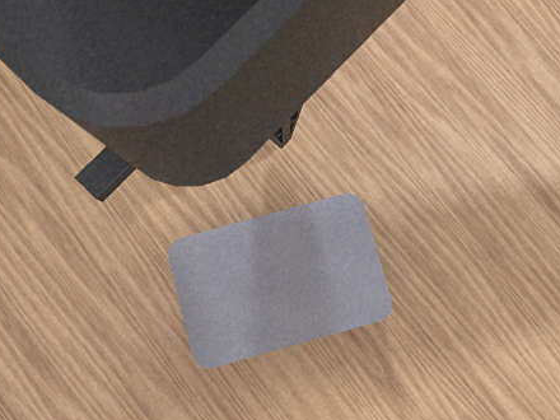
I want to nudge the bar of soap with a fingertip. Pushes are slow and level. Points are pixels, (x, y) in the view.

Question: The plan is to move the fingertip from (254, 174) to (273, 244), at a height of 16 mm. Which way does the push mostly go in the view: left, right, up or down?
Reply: down

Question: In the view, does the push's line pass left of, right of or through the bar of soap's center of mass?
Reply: Through it

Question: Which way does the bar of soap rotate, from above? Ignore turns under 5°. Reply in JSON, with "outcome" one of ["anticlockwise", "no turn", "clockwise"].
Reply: {"outcome": "no turn"}
